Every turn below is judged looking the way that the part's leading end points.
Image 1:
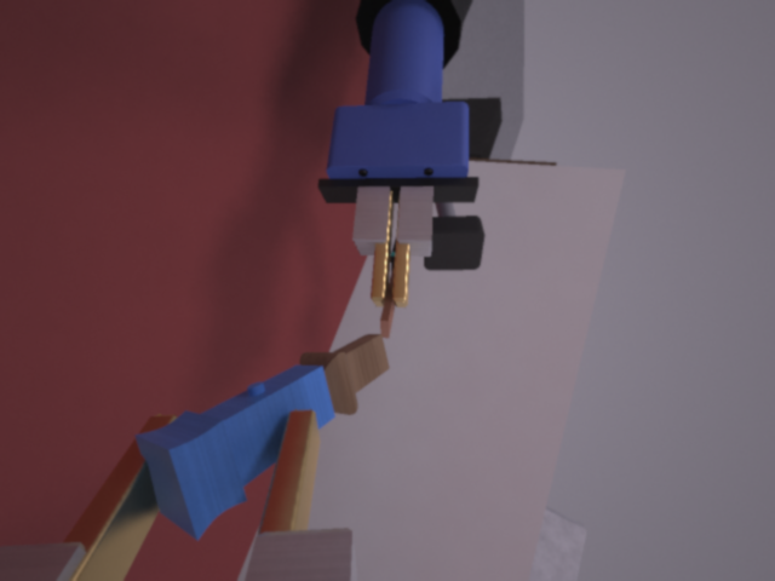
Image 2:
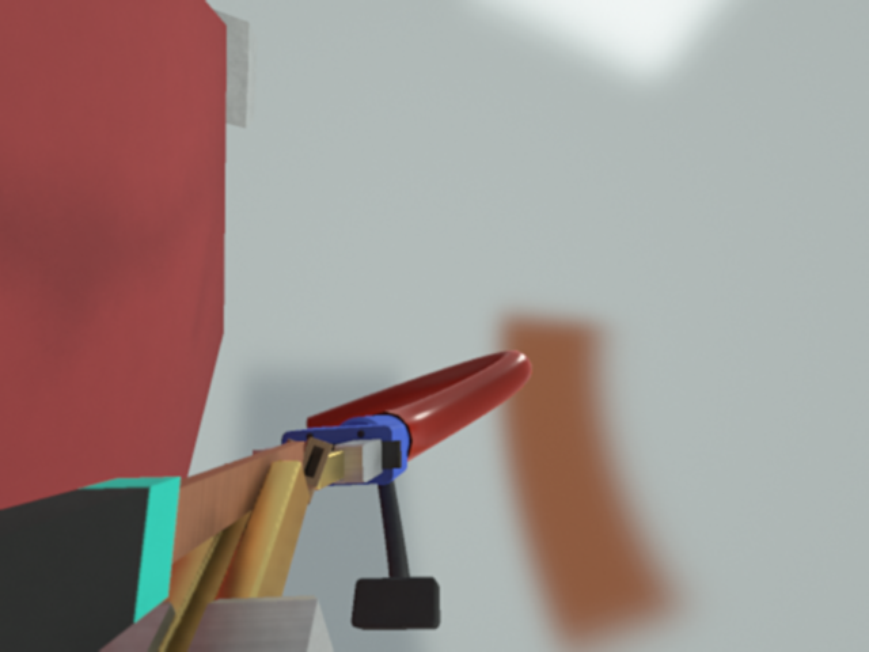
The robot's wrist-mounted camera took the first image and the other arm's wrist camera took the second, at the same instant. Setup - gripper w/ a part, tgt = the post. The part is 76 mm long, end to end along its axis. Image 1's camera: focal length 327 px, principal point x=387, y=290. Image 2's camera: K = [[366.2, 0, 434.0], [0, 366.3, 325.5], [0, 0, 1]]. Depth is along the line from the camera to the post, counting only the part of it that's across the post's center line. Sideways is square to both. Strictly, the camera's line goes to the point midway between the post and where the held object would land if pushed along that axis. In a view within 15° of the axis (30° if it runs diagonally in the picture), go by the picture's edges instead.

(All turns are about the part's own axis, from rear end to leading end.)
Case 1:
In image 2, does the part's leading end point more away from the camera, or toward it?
Toward
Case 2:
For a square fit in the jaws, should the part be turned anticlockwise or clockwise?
Clockwise
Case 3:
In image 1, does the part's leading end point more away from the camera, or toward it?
Away
